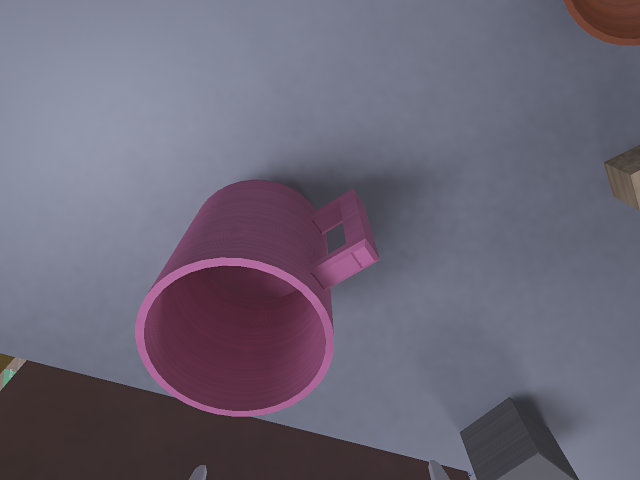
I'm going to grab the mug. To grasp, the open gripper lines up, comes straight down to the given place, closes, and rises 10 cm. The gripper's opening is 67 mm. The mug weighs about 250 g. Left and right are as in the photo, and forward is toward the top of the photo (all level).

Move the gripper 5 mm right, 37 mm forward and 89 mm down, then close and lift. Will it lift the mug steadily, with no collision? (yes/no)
no
